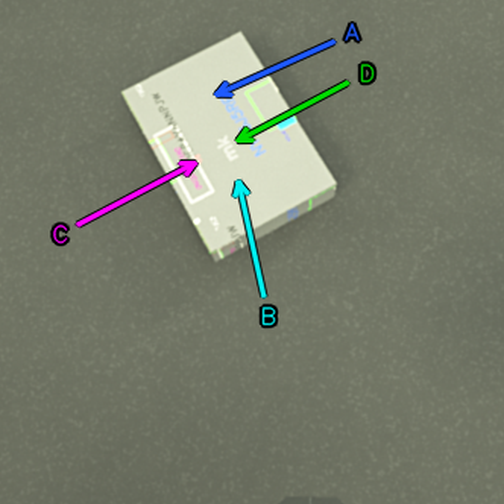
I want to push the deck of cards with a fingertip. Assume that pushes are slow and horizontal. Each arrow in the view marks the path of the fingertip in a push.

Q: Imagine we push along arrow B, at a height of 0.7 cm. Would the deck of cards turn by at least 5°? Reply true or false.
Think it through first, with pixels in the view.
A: The push goes from (263, 295) to (238, 182).
In the view, it goes mostly up.
The center of mass is at (228, 144).
The push's line passes through the center of mass.
Pushing up, through the center of mass, slides it with almost no turn.
Answer: false
